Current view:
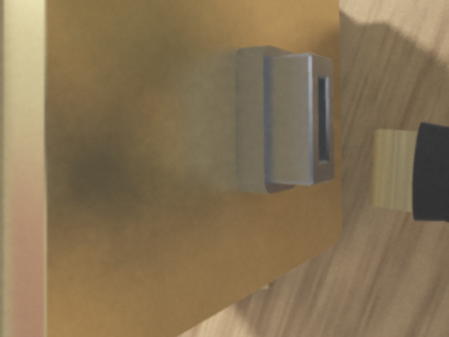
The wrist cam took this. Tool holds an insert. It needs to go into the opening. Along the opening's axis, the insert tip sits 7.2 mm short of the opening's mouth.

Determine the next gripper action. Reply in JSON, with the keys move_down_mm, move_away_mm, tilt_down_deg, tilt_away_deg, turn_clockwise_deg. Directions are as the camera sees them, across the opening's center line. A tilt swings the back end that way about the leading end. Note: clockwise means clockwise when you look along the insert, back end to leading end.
{"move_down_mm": -8.2, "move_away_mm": -3.3, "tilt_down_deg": -4, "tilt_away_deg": 0, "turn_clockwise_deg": 0}
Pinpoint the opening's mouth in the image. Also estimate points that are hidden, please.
x=323, y=119
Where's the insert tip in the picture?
x=374, y=166
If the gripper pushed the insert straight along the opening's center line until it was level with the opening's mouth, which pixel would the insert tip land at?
x=329, y=164
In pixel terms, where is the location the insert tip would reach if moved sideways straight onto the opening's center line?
x=369, y=118
